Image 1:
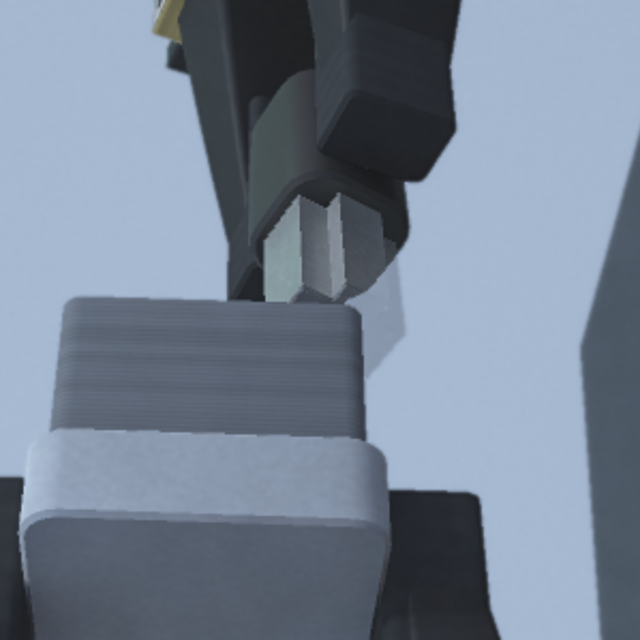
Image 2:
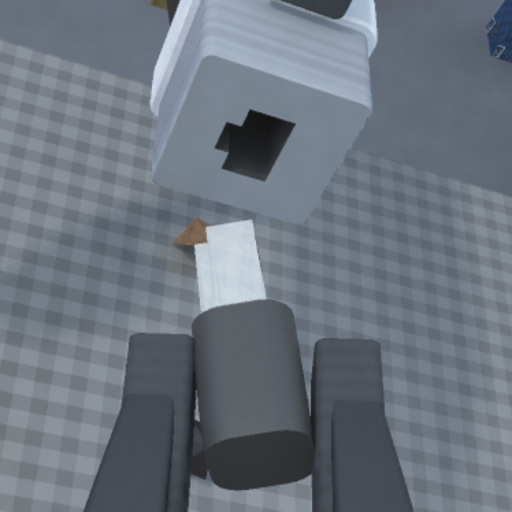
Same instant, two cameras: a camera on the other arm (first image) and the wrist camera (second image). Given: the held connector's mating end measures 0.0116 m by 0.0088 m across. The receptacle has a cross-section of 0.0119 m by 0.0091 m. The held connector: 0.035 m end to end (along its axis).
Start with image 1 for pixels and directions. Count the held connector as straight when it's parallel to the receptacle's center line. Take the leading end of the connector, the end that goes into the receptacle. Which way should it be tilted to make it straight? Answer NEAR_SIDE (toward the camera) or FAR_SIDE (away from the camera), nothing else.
FAR_SIDE
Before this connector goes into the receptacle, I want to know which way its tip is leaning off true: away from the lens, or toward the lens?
Toward the lens
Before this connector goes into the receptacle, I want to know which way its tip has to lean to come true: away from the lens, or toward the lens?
Away from the lens
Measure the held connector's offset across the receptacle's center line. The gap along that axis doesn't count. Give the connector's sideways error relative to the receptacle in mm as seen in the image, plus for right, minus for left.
+11.7 mm
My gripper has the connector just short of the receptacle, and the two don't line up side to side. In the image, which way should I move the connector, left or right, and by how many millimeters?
Left, 11.7 mm
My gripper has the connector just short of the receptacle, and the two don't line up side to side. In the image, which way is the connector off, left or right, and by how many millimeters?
Right, 11.7 mm
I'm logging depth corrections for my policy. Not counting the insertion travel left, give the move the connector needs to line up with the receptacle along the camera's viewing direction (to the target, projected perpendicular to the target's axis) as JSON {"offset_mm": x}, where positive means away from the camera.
{"offset_mm": -1.8}
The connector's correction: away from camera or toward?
Toward the camera.
